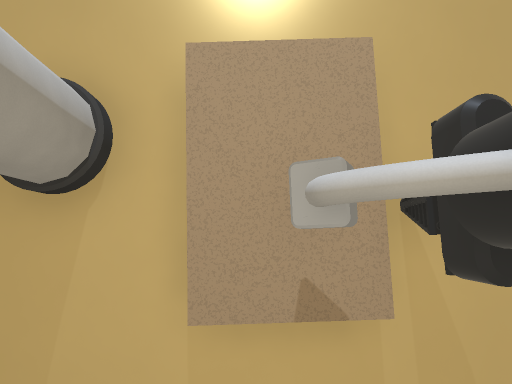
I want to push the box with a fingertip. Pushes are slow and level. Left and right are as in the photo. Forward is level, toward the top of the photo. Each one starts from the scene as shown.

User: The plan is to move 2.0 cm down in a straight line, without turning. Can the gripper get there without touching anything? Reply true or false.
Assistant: false

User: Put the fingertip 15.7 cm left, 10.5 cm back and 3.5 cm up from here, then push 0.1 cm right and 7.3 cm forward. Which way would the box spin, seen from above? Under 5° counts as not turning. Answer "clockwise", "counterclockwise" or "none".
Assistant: clockwise

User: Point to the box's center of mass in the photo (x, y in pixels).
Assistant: [281, 181]

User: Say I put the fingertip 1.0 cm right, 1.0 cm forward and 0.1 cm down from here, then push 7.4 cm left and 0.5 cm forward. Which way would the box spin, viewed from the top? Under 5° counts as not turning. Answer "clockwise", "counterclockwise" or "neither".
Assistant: neither

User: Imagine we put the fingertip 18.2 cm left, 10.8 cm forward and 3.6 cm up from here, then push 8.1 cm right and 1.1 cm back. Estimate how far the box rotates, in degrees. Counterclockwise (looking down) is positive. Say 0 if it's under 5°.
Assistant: -27

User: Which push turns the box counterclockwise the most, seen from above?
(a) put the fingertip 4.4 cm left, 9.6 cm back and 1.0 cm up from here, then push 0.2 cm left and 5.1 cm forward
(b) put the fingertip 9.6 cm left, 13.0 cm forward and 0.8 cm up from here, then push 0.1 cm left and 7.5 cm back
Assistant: (a)

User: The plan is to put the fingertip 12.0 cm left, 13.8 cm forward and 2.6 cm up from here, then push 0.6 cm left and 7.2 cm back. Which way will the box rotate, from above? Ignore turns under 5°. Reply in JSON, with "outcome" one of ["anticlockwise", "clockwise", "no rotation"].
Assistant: {"outcome": "anticlockwise"}

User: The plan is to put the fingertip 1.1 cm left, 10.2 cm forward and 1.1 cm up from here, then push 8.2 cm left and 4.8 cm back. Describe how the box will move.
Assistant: It slides, and turns counterclockwise by about 20° (seen from above).

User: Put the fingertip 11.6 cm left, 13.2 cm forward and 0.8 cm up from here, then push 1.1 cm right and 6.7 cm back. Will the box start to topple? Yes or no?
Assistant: No

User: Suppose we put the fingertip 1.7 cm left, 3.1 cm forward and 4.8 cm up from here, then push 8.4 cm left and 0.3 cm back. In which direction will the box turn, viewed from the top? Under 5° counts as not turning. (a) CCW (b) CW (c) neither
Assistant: a

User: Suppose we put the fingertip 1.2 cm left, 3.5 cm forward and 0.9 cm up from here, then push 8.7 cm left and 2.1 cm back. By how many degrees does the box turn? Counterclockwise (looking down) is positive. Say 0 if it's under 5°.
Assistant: 0

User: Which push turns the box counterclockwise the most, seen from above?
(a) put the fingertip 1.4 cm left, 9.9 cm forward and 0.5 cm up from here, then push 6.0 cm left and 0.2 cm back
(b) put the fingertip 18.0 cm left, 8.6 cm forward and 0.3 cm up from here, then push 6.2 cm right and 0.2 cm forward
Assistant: (a)
